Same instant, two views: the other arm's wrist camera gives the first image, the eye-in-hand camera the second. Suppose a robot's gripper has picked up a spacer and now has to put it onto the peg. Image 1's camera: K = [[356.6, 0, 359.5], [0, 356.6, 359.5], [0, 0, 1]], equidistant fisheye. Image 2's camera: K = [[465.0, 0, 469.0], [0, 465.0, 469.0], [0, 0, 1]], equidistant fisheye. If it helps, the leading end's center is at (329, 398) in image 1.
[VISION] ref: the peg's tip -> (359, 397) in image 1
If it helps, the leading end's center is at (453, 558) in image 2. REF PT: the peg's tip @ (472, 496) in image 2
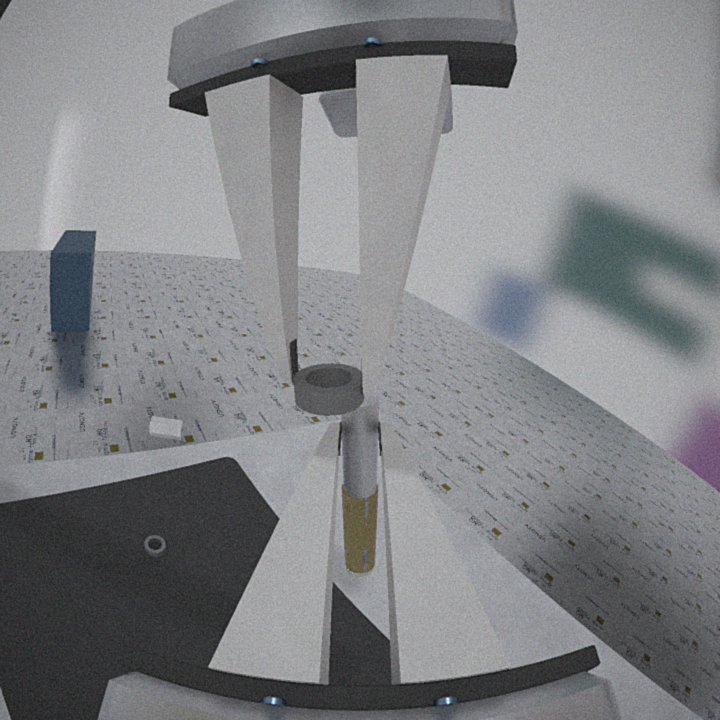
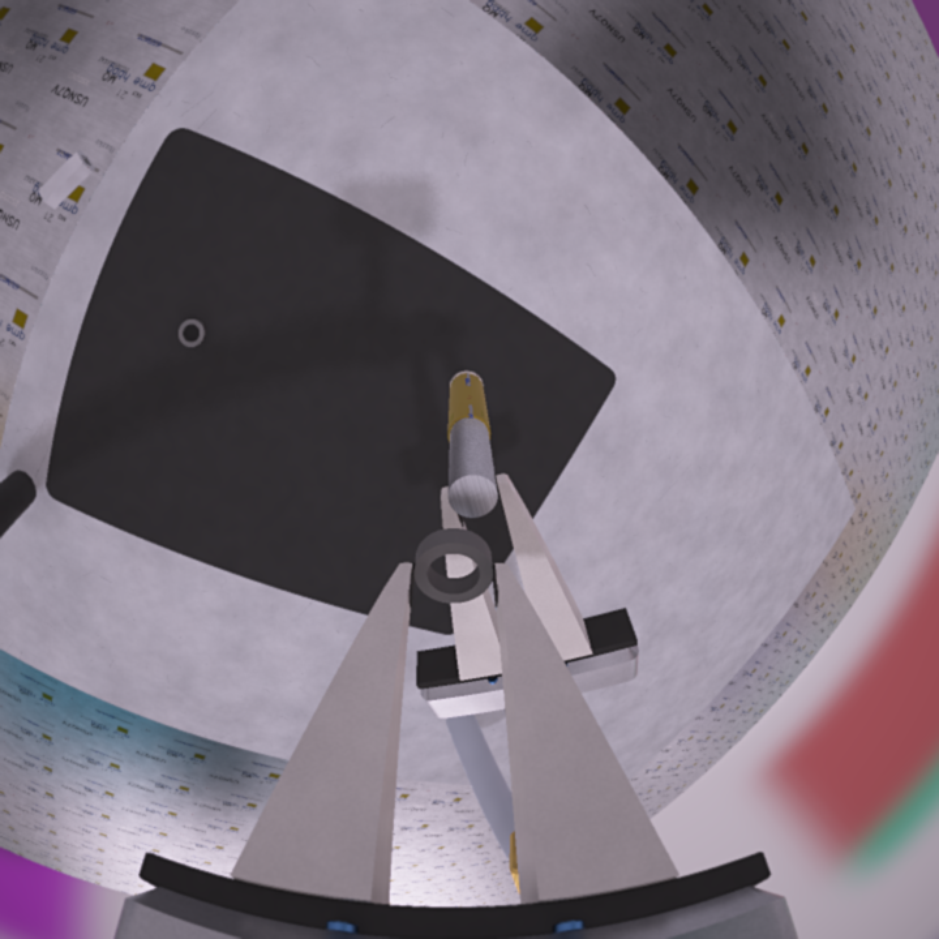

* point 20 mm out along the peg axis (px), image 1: (359, 350)
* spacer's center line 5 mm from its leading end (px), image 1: (329, 385)
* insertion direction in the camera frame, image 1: [0.00, 0.92, 0.39]
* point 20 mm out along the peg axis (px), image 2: (474, 533)
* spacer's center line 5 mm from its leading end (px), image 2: (453, 568)
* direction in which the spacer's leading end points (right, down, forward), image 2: [-0.03, -0.45, 0.89]
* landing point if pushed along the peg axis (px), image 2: (453, 543)
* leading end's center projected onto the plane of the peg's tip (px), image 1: (330, 418)
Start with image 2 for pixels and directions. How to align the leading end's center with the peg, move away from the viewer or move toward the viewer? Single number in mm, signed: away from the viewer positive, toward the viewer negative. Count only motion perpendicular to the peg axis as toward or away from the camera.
-18.1
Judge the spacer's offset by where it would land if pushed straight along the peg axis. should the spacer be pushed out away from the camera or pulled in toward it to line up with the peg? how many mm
pulled in toward the camera, 18.1 mm
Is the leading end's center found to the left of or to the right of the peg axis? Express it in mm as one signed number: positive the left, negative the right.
+6.5
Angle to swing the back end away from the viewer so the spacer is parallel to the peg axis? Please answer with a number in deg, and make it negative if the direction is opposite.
+1
